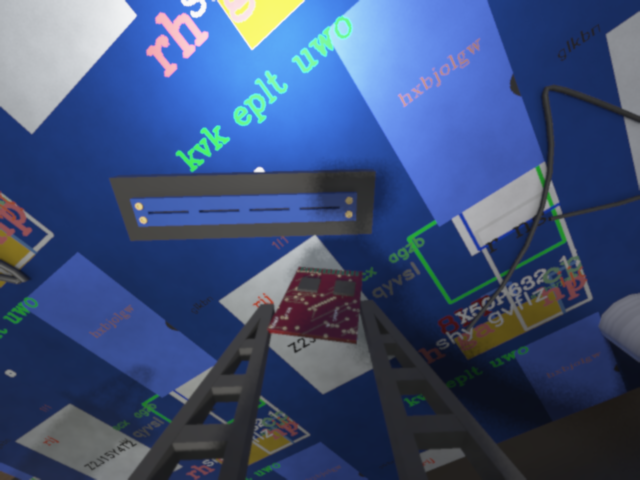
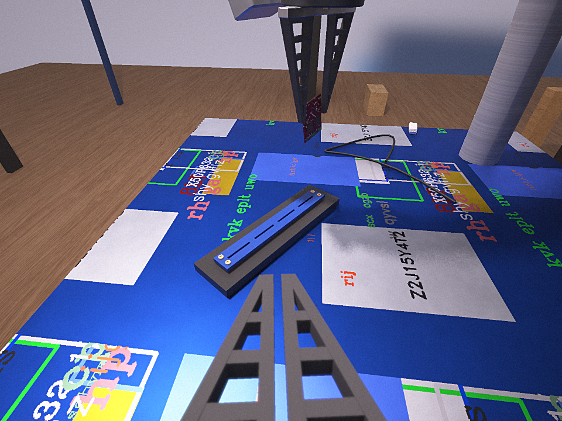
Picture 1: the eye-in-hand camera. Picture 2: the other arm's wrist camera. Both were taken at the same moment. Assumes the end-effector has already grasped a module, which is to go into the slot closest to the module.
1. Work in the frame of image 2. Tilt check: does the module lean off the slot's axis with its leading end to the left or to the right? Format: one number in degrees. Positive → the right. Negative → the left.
7

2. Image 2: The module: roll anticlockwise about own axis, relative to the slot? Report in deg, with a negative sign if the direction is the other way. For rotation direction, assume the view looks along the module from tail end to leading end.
0

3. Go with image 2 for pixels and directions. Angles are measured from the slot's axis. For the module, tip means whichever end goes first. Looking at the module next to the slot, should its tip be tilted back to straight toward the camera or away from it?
Its tip should be tilted back toward the camera.

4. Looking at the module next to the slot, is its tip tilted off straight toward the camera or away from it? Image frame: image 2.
Its tip is tilted off away from the camera.
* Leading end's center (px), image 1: (330, 270)
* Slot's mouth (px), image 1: (319, 208)
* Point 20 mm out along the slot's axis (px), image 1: (320, 217)
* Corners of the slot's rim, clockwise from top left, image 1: (299, 207), (339, 206), (339, 209), (299, 210)
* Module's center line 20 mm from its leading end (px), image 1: (321, 298)
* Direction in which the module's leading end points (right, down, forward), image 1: [0.19, -0.42, 0.89]
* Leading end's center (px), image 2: (313, 136)
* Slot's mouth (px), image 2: (305, 201)
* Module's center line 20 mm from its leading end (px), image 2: (312, 118)
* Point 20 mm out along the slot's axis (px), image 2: (306, 187)
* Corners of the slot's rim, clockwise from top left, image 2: (297, 206), (312, 195), (313, 196), (299, 207)
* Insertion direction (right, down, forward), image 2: [0.00, 0.79, 0.61]
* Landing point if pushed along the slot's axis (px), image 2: (308, 201)
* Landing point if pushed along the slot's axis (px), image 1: (322, 210)
